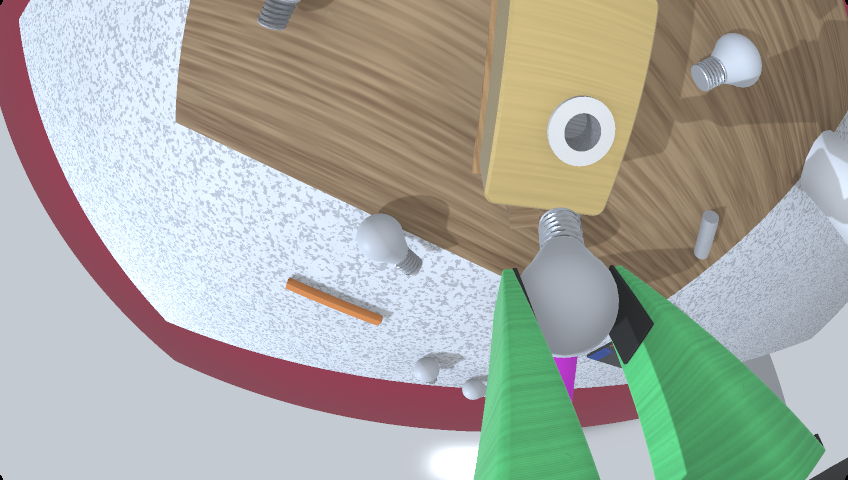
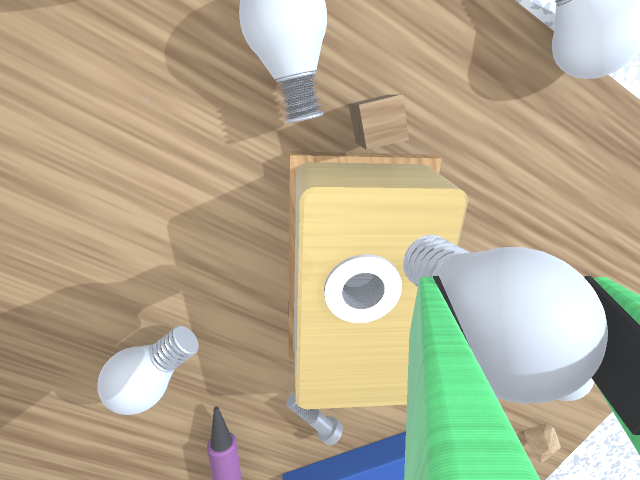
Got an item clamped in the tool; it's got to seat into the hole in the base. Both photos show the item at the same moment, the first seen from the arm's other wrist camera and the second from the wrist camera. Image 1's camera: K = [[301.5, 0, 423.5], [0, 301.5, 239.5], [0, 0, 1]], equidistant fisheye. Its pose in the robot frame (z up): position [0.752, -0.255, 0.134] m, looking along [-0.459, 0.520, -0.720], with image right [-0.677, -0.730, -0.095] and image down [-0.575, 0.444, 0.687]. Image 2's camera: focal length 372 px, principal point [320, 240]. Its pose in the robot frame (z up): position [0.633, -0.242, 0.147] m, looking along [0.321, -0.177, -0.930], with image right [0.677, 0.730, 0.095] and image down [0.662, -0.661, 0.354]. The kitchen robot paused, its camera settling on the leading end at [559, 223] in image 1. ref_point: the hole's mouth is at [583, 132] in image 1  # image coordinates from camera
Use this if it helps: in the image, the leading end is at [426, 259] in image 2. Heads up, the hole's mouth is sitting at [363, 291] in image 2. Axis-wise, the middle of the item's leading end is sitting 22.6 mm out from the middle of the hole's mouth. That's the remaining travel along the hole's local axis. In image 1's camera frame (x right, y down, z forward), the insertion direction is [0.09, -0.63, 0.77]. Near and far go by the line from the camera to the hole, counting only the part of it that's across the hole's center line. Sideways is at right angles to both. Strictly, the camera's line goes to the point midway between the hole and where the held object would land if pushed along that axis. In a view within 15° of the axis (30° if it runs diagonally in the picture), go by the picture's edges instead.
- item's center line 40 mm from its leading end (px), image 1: [566, 336]
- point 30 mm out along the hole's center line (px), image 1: [621, 170]
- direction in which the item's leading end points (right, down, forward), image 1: [0.26, -0.68, 0.69]
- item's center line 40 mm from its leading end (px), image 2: [556, 353]
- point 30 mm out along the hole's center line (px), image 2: [385, 354]
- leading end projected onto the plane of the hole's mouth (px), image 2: [400, 224]
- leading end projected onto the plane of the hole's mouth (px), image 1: [543, 188]
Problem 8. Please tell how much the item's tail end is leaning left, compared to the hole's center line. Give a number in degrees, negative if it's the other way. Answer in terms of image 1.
11
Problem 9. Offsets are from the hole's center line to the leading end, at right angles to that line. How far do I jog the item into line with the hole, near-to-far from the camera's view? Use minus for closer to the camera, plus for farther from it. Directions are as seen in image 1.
-9.0 mm
